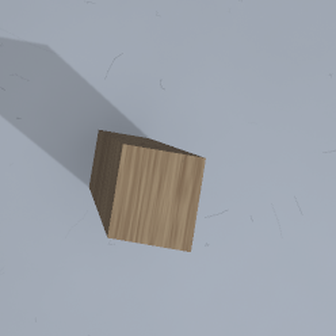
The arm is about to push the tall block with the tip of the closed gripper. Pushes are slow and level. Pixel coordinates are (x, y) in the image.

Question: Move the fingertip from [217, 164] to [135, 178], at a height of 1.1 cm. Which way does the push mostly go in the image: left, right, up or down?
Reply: left

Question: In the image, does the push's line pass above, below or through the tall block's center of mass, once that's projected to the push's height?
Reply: Below it

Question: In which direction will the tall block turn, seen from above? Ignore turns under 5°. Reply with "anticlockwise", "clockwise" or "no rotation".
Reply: clockwise
